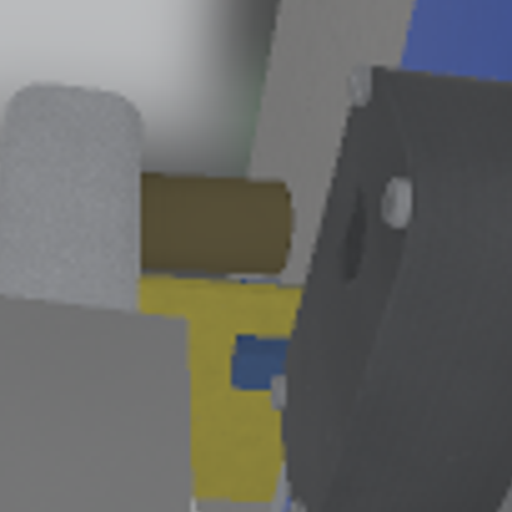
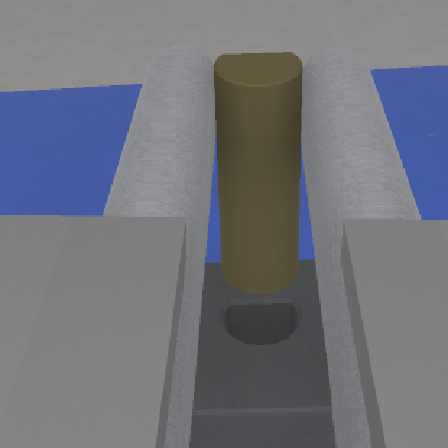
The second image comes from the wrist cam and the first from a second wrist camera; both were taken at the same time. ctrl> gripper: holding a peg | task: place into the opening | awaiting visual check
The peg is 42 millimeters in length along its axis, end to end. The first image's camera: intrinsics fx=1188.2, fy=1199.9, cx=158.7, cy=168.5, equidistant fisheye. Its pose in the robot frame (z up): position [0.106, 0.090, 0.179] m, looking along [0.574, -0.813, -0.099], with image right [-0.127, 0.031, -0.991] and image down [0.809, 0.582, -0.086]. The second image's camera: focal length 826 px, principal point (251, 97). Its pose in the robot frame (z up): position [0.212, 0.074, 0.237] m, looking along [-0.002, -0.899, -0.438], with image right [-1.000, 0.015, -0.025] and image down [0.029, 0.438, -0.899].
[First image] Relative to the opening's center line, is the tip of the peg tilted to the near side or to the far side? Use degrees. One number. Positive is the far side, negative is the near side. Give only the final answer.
3

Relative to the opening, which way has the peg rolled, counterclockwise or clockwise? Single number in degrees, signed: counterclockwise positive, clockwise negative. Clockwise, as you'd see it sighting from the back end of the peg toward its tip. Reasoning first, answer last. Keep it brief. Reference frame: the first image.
Across its tip, its midline runs from (271, 265) to (289, 189)
Matched to the opening, that would run from (271, 264) to (290, 190)
So it's rolled about 2° counterclockwise
Answer: 2
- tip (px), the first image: (280, 228)
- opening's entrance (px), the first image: (350, 233)
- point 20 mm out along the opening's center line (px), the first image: (219, 223)
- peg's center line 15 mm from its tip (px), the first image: (181, 222)
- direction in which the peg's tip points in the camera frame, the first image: [0.99, 0.06, 0.16]
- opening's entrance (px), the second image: (261, 315)
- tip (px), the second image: (259, 268)
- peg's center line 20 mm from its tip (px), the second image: (259, 177)
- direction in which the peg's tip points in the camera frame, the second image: [0.01, 0.87, 0.49]
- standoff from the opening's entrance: 10.8 mm
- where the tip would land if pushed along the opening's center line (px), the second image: (261, 315)
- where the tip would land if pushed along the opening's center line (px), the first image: (350, 233)

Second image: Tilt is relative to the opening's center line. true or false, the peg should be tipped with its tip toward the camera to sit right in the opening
true
